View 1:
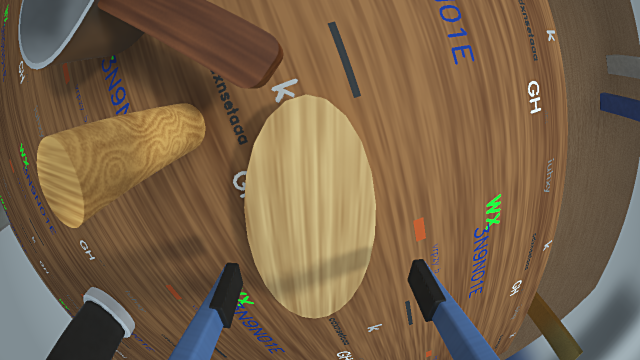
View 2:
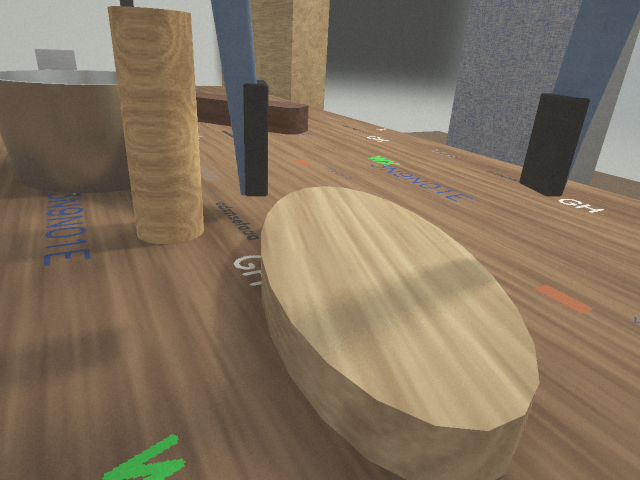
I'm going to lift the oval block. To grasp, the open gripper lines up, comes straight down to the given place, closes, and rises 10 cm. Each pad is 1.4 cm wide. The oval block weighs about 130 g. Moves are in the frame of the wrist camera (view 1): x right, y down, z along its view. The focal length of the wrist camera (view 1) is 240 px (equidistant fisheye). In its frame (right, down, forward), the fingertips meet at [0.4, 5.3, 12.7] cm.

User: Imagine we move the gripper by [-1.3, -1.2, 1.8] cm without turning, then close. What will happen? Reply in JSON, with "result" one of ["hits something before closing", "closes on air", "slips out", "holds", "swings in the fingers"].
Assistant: {"result": "closes on air"}

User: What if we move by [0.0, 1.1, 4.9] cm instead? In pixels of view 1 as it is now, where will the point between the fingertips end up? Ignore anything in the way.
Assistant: [325, 264]
